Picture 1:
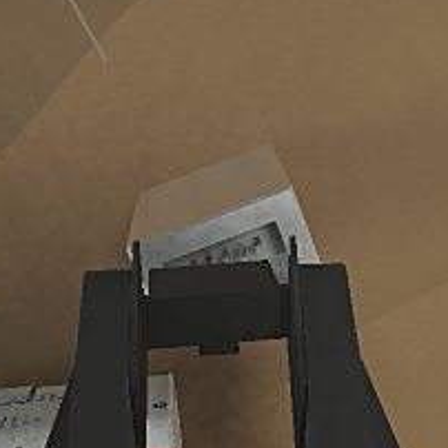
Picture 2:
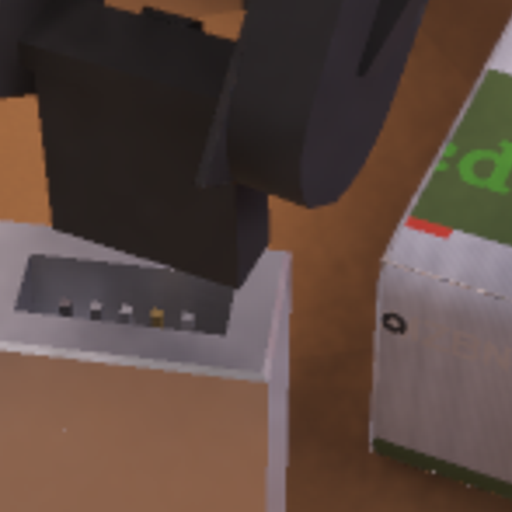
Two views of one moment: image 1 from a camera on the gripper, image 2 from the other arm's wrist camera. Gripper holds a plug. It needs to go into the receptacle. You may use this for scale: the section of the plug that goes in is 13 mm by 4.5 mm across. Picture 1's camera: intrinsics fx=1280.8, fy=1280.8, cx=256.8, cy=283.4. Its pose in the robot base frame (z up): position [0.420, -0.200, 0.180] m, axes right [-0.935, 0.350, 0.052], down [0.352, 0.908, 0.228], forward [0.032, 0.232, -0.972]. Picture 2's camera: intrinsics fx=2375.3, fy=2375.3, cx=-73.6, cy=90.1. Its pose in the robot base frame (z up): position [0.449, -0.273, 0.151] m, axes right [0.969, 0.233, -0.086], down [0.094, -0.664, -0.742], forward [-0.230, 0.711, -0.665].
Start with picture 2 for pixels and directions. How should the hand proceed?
Roll the plug 17 deg counterclockwise, as seen from its back end. Shift the plug 2.3 mm left. Then slide it straight in.
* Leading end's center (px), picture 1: (209, 283)
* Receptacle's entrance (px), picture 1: (226, 263)
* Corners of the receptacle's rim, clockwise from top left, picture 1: (161, 263), (275, 220), (291, 262), (178, 305)
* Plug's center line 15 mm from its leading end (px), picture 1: (216, 316)
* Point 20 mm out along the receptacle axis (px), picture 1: (232, 306)
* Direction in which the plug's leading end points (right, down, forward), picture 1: [-0.08, -0.21, 0.97]
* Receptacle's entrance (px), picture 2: (125, 293)
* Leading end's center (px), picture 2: (160, 239)
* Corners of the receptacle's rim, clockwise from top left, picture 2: (29, 253), (237, 276), (226, 336), (13, 311)
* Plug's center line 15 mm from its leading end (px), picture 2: (146, 60)
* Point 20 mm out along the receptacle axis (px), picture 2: (115, 60)
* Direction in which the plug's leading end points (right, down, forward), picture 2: [0.12, 0.74, 0.66]
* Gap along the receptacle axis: 4.9 mm
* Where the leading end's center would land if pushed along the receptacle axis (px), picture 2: (161, 292)
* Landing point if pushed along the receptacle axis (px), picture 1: (209, 273)
